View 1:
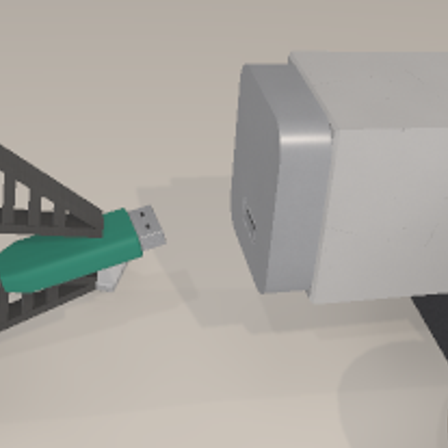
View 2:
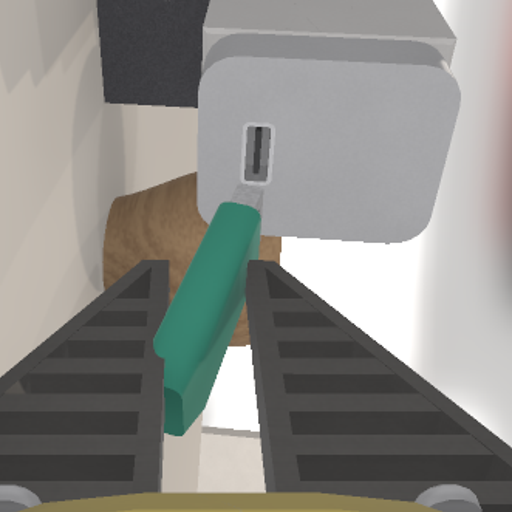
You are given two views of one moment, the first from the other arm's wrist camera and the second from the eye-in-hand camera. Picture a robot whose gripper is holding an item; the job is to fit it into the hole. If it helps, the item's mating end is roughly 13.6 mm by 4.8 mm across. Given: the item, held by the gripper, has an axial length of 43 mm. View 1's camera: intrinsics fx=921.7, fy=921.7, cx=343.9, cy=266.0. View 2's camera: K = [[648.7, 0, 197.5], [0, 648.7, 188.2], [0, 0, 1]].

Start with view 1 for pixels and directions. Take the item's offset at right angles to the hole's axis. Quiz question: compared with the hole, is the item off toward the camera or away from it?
Away from it
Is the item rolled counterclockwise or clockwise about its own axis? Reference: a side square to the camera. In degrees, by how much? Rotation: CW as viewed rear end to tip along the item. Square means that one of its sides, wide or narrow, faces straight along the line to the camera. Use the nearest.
clockwise, 35.9 degrees
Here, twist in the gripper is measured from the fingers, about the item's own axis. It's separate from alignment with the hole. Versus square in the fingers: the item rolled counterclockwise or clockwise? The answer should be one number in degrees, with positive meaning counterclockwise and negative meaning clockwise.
1.7
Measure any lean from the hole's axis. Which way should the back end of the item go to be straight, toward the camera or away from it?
Toward the camera, by 2.6°.
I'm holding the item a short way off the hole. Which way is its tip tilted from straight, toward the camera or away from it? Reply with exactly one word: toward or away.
toward
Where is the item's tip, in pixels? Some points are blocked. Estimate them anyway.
(158,223)
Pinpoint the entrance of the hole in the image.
(248,220)
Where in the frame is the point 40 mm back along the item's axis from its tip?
(11,270)
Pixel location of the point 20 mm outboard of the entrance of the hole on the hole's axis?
(177,224)
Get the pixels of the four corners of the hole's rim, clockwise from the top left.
(244,199), (255,226), (253,242), (242,214)
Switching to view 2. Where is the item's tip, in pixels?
(249,213)
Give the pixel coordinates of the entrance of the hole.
(257,154)
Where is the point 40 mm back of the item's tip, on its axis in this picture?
(172,393)
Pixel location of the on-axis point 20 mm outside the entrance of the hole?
(254,207)
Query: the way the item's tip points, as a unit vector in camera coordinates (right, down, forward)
[0.33, -0.61, 0.72]
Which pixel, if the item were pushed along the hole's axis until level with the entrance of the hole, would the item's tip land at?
(253,146)
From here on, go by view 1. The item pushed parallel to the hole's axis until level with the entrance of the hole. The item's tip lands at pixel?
(246,219)
